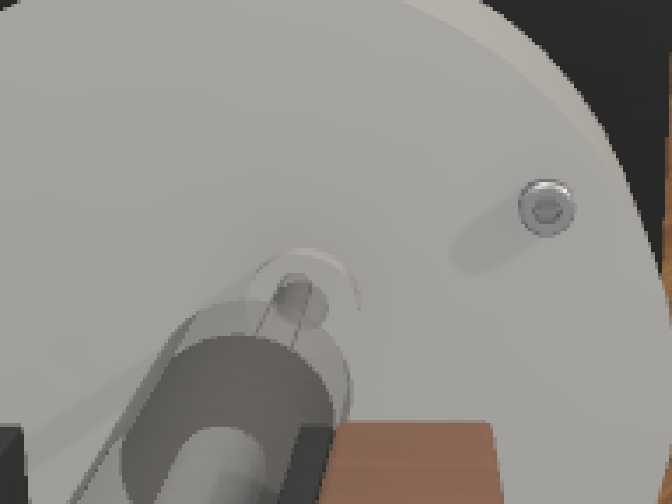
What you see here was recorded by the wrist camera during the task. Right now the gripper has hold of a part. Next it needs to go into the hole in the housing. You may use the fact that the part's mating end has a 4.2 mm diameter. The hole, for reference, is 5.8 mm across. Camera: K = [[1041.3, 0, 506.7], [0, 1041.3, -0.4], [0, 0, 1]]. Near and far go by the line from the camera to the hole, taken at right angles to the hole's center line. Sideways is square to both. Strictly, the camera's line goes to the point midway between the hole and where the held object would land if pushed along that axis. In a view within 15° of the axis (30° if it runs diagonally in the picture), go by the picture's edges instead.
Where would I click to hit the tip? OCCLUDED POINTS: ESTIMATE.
(295, 287)

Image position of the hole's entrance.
(301, 307)

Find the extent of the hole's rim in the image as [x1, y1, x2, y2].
[273, 282, 328, 332]

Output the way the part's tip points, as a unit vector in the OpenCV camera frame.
[-0.02, -0.18, 0.98]

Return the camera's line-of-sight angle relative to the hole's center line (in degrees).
29°

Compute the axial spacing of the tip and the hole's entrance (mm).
1.9 mm

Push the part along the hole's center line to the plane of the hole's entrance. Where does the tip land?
(299, 278)

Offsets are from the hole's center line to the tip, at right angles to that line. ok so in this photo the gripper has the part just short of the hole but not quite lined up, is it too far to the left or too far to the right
too far to the left

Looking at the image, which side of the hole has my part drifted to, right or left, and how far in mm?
Left, 1.3 mm

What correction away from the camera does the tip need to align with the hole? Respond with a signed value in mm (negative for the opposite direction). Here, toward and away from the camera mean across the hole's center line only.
+3.0

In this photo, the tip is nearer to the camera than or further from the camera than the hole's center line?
Nearer
